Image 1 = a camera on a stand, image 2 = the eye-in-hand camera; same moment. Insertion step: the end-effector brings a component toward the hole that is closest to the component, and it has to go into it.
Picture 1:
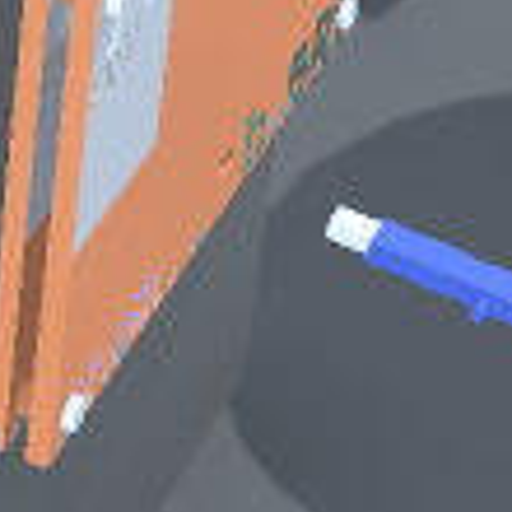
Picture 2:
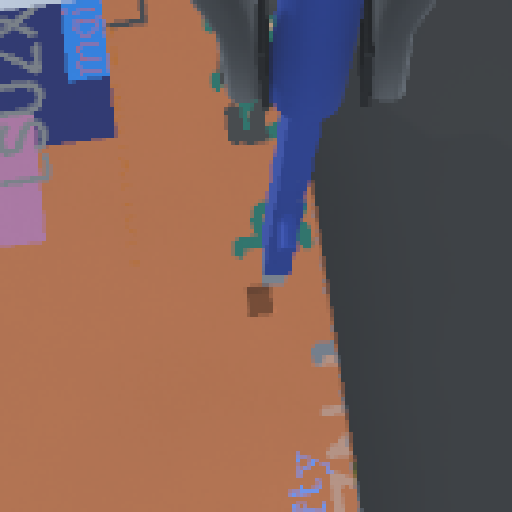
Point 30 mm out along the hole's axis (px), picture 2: (249, 216)
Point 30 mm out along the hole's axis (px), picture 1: (426, 226)
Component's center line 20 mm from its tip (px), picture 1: (464, 278)

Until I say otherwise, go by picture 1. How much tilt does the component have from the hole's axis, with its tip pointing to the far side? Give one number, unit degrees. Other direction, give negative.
-4

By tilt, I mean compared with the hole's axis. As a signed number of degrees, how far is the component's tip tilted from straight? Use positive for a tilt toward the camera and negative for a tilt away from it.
+4°

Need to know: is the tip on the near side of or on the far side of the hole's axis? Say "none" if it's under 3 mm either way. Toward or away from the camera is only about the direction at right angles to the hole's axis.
none

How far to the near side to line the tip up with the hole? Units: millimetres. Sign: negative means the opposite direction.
-0.6
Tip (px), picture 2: (273, 270)
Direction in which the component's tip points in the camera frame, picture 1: [-0.91, -0.35, 0.23]
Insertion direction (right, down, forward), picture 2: [0.03, 0.31, 0.95]
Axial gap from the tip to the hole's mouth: 17.2 mm
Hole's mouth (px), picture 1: (227, 159)
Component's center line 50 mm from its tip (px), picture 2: (306, 83)
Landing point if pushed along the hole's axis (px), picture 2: (277, 315)

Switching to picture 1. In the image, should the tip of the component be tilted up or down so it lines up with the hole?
down

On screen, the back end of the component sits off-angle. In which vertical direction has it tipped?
Down
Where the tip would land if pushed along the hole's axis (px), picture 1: (218, 182)
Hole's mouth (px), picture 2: (259, 300)

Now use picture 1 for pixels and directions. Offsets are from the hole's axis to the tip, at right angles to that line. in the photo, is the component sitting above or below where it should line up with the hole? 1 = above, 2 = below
2

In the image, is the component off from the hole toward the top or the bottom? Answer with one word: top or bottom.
bottom
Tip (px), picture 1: (332, 220)

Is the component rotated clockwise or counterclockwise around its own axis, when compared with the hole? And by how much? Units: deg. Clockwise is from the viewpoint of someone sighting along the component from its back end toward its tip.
Unclear from this view: somewhere between 15° clockwise and 18° counterclockwise. A closer look or another angle would help.

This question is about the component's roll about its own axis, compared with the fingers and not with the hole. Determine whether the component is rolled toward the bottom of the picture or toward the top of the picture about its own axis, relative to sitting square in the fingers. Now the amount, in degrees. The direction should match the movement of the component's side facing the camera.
Hard to tell from this view: somewhere between 3° up and 30° down. A closer look or another angle would help.
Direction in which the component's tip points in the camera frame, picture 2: [-0.08, 0.32, 0.94]
